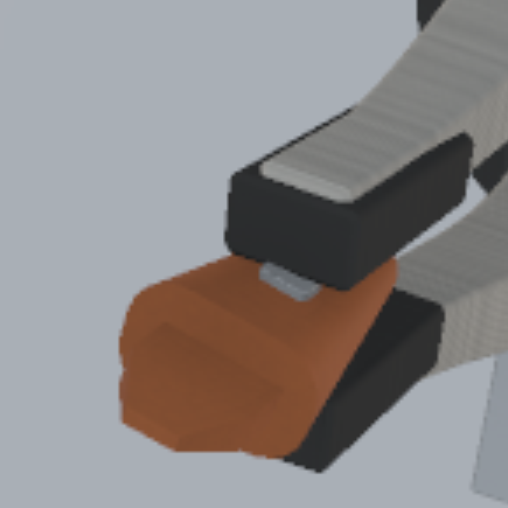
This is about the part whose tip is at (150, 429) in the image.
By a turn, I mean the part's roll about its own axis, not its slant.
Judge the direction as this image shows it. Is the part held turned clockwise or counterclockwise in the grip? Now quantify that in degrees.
13 degrees clockwise
